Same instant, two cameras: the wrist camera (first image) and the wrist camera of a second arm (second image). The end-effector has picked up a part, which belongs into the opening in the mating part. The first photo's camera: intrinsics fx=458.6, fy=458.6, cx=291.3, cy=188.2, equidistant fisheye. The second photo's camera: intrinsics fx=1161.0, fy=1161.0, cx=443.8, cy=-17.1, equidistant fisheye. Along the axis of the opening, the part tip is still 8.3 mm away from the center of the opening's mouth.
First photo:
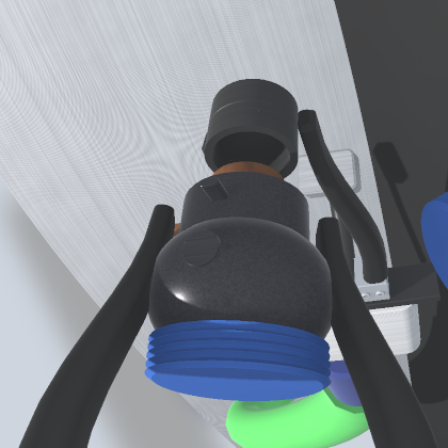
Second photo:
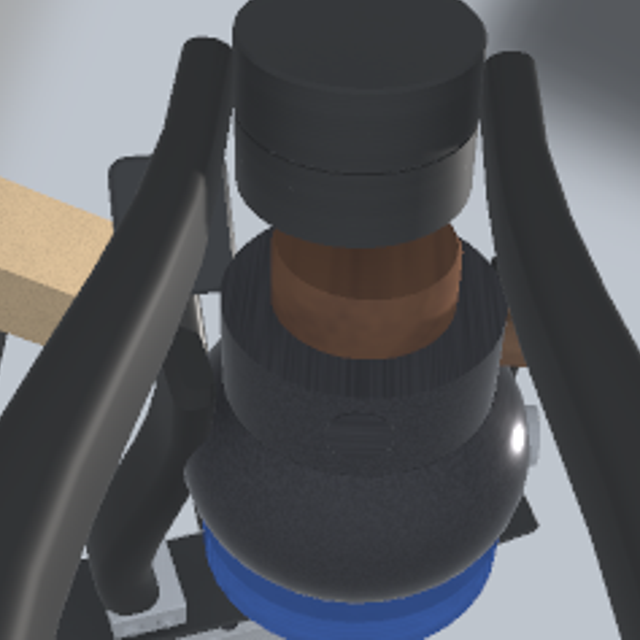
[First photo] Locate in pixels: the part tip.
(247, 184)
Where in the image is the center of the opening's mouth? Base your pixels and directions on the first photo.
(251, 158)
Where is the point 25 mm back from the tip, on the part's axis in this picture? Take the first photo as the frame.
(243, 247)
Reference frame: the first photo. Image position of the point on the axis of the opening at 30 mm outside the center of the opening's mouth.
(245, 231)
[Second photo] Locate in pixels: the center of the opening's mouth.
(353, 174)
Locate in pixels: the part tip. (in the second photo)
(367, 239)
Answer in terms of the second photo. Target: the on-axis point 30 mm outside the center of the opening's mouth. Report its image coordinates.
(348, 329)
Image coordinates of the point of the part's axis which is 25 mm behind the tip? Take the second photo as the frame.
(359, 363)
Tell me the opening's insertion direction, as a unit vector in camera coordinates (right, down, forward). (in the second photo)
[0.07, -0.90, -0.43]
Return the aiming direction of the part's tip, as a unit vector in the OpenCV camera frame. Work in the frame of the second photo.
[0.09, -0.90, -0.43]
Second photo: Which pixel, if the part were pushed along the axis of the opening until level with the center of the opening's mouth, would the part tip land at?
(369, 192)
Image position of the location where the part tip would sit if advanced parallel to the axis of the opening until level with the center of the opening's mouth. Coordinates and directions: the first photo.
(249, 166)
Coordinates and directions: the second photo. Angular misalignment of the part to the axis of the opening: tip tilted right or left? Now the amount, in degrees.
1° right
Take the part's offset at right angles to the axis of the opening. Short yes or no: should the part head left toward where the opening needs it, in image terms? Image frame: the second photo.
Yes
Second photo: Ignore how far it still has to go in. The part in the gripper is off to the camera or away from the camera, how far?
To the camera, 4.4 mm.
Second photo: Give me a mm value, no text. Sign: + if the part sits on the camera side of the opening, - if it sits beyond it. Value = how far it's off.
4.4
